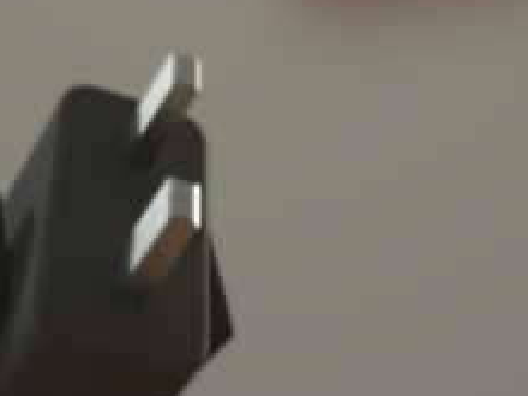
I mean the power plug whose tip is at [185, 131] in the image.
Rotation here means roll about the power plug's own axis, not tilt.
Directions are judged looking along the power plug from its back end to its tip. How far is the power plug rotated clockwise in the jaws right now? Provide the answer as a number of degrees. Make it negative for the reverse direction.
-15
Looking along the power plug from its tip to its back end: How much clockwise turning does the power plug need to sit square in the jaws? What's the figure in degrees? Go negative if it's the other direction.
-15
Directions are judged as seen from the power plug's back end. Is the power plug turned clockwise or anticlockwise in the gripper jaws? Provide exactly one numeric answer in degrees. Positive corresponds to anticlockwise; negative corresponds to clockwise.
15
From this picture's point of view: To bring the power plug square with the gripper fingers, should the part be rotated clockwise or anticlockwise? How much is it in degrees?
15° anticlockwise
